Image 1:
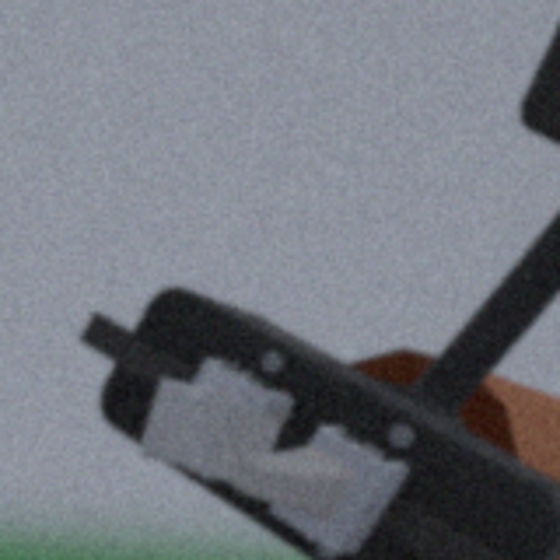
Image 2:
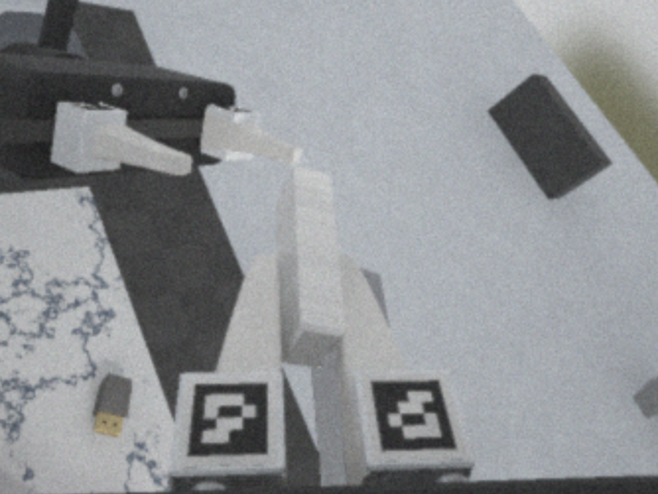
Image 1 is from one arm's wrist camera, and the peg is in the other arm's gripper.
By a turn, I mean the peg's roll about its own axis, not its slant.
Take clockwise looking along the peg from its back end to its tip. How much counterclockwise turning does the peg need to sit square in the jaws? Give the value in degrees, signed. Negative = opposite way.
16

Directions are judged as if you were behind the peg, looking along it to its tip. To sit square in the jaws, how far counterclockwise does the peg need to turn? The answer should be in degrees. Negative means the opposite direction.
16

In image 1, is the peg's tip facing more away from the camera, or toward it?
toward

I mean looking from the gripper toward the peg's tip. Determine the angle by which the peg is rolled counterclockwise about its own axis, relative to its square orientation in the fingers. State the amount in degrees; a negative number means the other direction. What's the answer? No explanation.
-16
